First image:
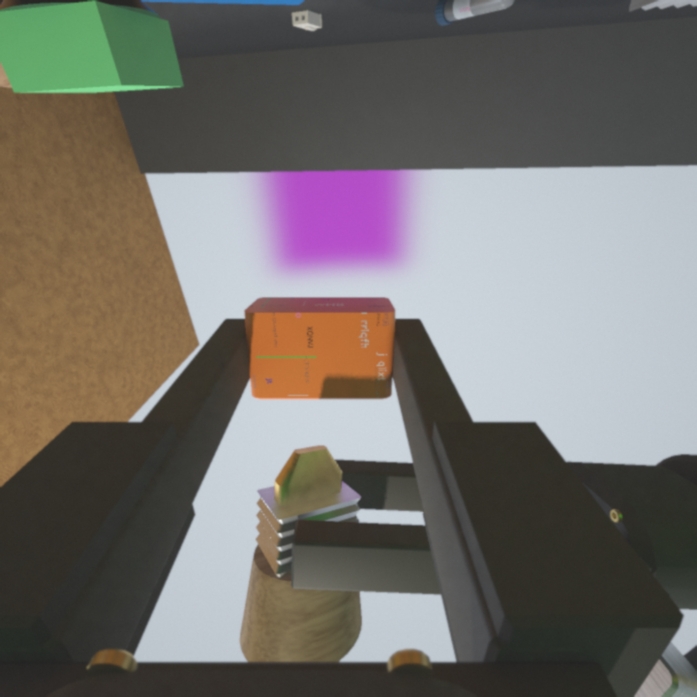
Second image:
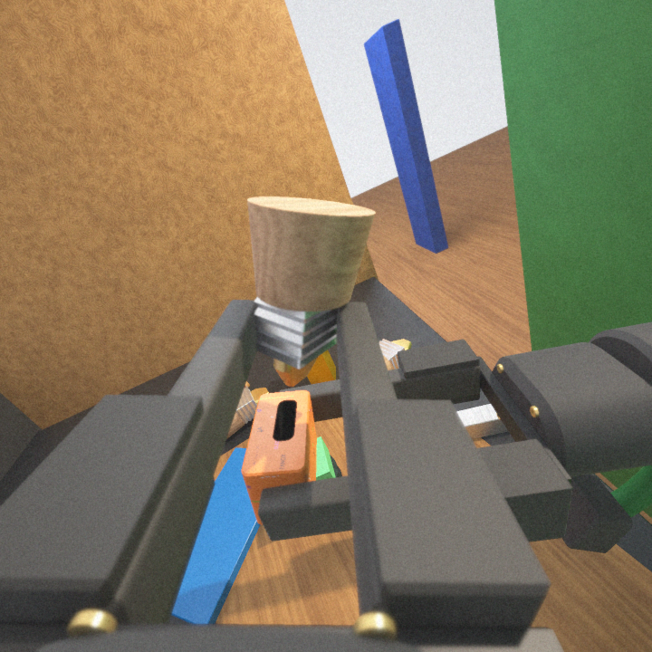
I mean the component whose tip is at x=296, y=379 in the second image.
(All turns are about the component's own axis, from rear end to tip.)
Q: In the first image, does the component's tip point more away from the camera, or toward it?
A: toward
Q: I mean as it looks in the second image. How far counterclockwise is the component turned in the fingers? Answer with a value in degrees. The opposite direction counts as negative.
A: -31
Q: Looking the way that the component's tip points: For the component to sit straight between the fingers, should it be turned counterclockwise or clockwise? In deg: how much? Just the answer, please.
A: 31° counterclockwise
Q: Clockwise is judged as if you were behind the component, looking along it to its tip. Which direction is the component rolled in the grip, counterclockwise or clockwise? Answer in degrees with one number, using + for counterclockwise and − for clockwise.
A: -31
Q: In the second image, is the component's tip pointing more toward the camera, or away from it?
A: away
